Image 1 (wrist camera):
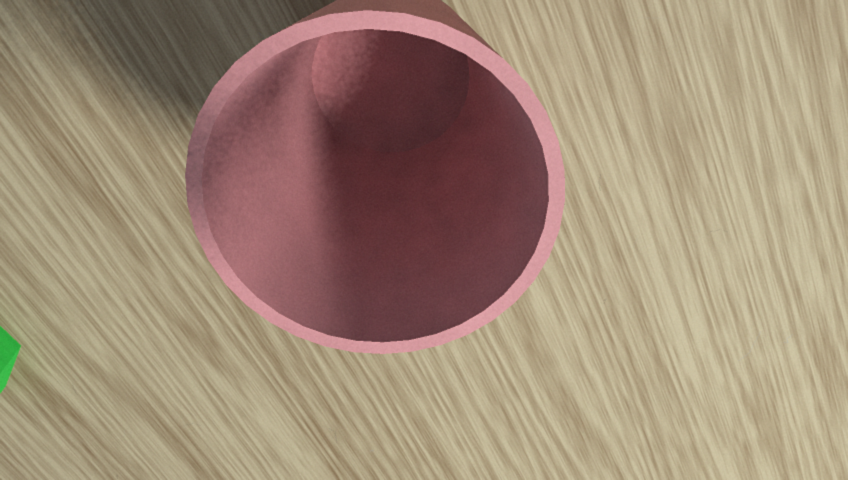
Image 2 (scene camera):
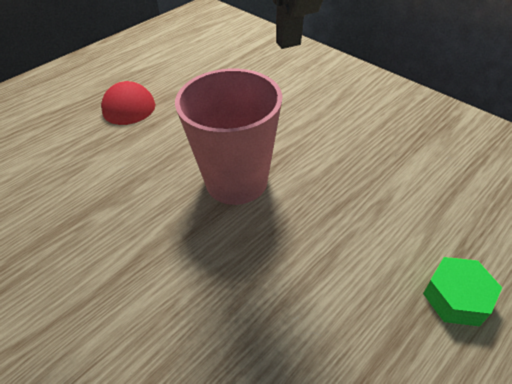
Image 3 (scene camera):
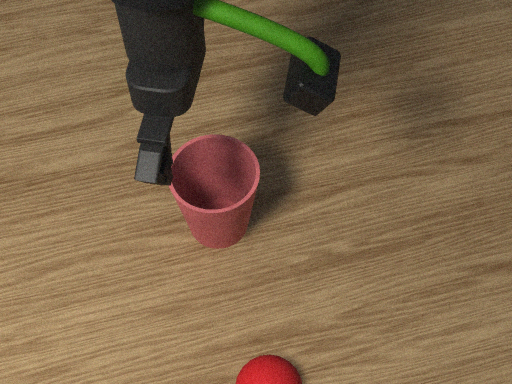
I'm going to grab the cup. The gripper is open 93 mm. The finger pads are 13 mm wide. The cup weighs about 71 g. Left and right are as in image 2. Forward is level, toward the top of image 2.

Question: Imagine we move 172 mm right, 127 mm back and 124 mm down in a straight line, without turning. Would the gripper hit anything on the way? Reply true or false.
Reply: false
